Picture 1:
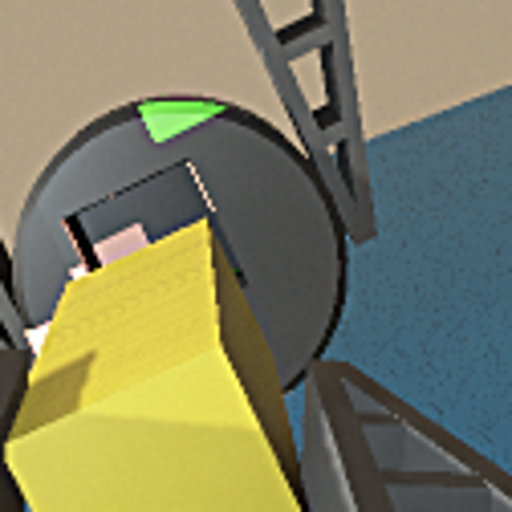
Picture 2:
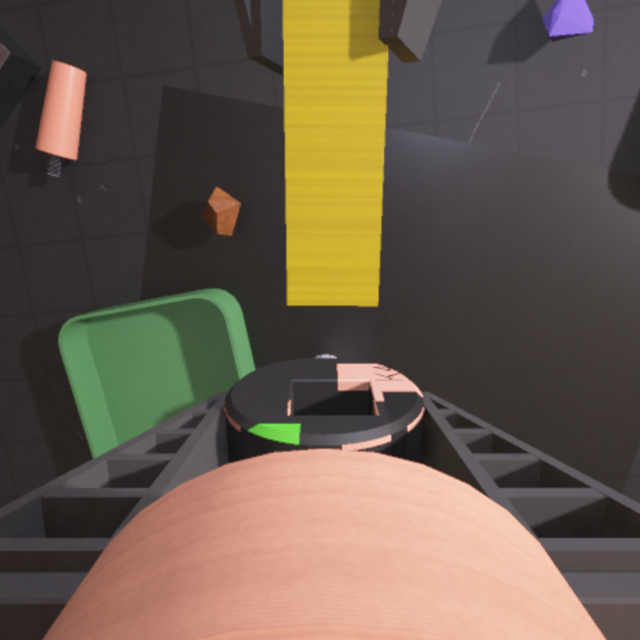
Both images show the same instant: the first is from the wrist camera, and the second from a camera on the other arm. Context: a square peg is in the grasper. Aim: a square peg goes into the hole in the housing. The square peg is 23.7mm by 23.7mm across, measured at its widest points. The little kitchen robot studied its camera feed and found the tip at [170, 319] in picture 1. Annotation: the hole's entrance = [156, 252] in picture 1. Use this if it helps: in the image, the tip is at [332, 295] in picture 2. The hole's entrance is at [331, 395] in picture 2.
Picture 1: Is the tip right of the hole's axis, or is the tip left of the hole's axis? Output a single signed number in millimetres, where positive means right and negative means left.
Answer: 2.6
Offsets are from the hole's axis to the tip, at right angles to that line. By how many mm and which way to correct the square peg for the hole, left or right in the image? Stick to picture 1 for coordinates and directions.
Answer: 2.6 mm left
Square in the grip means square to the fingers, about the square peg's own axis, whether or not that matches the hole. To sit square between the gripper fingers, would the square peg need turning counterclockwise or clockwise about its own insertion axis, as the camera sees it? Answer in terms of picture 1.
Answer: Clockwise
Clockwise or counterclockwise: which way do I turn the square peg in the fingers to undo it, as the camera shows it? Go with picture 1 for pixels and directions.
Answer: clockwise
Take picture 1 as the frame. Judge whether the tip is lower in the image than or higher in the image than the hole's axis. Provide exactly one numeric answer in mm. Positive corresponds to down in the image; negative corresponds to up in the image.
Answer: 5.7
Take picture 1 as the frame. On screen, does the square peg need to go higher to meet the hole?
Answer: Yes
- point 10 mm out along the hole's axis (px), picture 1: [155, 262]
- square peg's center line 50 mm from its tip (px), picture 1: [166, 411]
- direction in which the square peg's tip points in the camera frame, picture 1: [0.03, -0.13, 0.99]
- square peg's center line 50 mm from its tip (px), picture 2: [334, 103]
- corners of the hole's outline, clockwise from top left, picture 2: [293, 379], [369, 379], [377, 414], [287, 414]
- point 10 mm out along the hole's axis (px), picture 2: [331, 363]
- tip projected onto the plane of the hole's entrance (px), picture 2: [331, 386]
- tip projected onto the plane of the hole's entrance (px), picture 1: [171, 285]
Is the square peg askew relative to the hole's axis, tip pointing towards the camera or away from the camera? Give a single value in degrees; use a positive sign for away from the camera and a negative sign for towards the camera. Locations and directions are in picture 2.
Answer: -1
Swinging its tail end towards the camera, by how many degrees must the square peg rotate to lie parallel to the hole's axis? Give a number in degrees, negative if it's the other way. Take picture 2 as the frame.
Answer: 1
